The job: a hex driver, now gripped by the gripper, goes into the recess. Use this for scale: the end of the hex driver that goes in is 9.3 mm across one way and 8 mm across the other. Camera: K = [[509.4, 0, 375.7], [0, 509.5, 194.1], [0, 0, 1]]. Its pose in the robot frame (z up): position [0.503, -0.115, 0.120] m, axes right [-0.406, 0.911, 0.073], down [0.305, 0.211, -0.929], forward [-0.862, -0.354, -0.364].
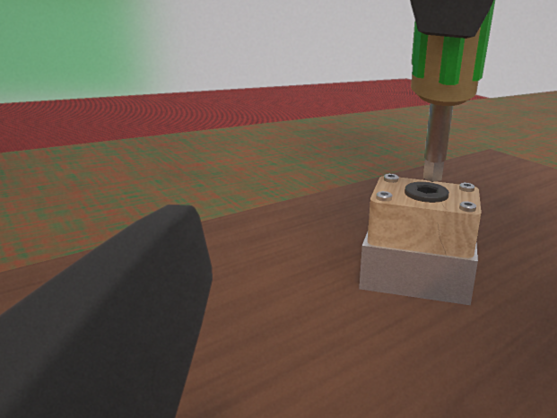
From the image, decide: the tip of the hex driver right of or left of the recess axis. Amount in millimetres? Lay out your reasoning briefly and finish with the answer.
Leading end at (432, 177), recess at (427, 189)
Gap along the axis ≈ 4.9 mm
Pushed straight in, it lands at (431, 187)
Its miss has a component of 4.1 px right
Scale that way ≈ 2.31 px/mm
Offset = 4.1 / 2.31 = 1.8 mm
=> 1.8 mm right

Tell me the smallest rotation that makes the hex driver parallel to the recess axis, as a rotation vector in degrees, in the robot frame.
[4, -13, 0]

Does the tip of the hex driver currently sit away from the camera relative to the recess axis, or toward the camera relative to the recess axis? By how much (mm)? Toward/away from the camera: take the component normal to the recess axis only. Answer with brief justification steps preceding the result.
Leading end at (432, 177), recess at (427, 189)
Gap along the axis ≈ 4.9 mm
Pushed straight in, it lands at (431, 187)
Its miss has a component of 1.6 px away from the camera
Scale that way ≈ 0.79 px/mm
Offset = 1.6 / 0.79 = 2.0 mm
=> 2.0 mm away

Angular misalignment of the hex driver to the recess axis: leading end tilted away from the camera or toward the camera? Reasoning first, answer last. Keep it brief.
If it were straight, the hex driver would be seen about 71° from end-on
It's seen about 58° from end-on
Its top leans 71 - 58 = 13° toward the camera, so its leading end points away from the camera
=> away

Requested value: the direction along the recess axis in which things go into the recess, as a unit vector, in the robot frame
[0.00, 0.00, -1.00]

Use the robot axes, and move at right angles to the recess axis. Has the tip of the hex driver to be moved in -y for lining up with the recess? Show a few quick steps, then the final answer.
Move right ≈ -1.8 mm, along [-0.28, 0.96, 0.00]
Move away from the camera ≈ -2.0 mm, along [-0.96, -0.28, 0.00]
y: -1.8 × 0.96 + -2.0 × -0.28 = -1.2 mm
=> yes

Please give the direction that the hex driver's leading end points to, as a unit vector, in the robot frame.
[-0.22, -0.07, -0.97]
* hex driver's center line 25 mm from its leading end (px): (439, 125)
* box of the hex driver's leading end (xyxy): [424, 172, 440, 181]
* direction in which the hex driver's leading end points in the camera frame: [-0.04, 0.82, 0.57]
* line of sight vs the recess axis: 70°
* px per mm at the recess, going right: 2.3
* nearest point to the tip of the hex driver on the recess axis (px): (428, 178)
